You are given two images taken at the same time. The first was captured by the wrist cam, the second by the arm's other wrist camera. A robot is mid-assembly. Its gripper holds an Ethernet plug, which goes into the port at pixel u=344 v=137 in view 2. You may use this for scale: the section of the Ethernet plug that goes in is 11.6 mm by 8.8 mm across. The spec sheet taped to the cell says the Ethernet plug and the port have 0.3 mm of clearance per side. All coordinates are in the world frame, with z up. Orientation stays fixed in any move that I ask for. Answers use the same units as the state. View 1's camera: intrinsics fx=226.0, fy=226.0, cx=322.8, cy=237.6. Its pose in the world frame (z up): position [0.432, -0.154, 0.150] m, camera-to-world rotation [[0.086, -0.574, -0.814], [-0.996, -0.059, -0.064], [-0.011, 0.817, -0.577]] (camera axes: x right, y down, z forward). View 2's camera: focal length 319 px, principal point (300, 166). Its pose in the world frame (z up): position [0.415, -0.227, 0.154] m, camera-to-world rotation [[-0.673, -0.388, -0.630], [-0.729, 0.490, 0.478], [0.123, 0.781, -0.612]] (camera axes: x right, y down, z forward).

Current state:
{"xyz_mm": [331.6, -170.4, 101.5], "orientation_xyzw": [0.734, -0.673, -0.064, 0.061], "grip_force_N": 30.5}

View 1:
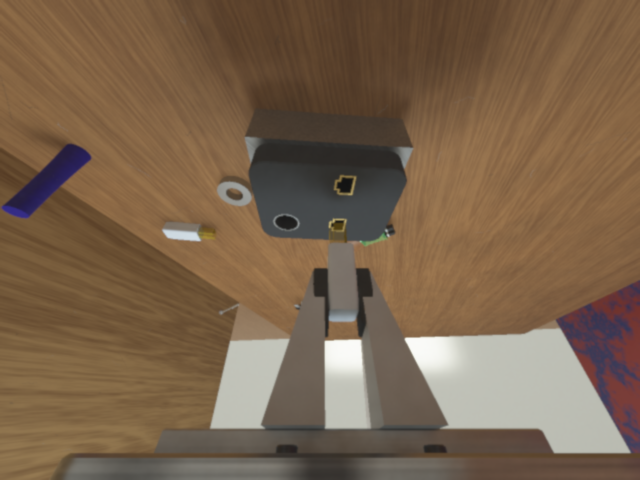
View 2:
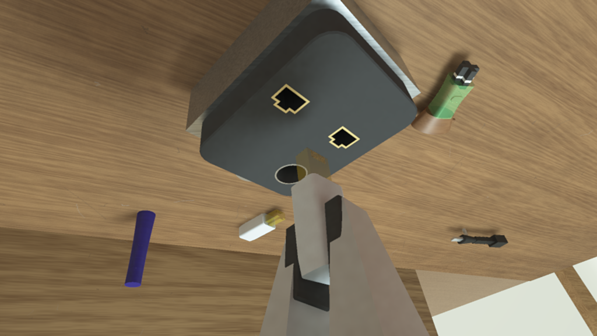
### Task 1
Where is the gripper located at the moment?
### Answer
[331.6, -170.4, 101.5]

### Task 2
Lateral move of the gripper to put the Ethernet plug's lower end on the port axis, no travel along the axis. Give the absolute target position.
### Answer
[306.5, -174.5, 101.5]
